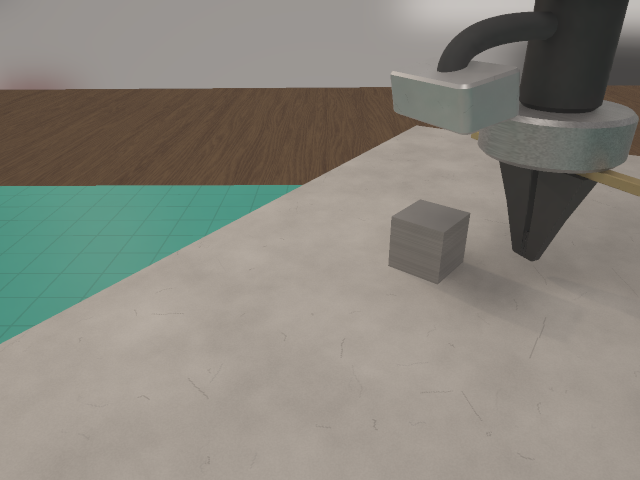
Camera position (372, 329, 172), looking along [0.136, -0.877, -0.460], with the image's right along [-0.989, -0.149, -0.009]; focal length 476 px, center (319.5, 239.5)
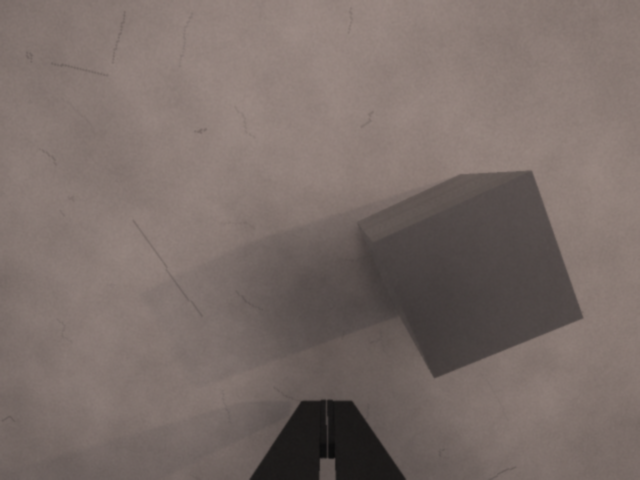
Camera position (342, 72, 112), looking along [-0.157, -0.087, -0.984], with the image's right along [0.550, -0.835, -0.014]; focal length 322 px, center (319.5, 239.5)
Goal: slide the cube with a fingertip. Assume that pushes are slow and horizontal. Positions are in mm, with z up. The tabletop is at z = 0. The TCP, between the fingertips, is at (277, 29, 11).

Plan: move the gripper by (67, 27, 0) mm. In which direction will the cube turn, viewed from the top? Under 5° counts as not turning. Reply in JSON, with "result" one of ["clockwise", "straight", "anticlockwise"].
{"result": "clockwise"}

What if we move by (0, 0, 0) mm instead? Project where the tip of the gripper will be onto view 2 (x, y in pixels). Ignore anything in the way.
(326, 406)

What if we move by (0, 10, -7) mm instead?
(304, 380)

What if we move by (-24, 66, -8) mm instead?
(141, 351)
